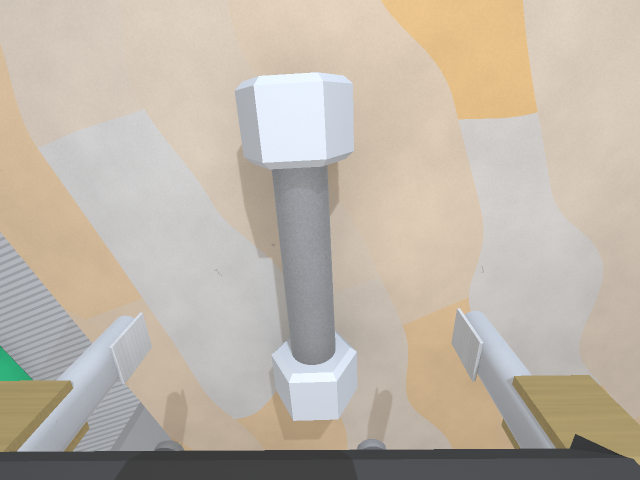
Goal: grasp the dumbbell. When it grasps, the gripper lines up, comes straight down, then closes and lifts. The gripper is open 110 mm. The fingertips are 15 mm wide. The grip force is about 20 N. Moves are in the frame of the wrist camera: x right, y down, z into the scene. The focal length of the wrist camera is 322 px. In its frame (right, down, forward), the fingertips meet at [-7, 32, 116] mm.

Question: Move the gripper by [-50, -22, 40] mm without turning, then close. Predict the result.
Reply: A finger hits the dumbbell on the way in.

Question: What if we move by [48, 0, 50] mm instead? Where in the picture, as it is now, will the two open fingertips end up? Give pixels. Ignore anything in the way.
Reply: [291, 302] and [506, 299]

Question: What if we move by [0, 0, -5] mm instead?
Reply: [139, 334] and [460, 330]
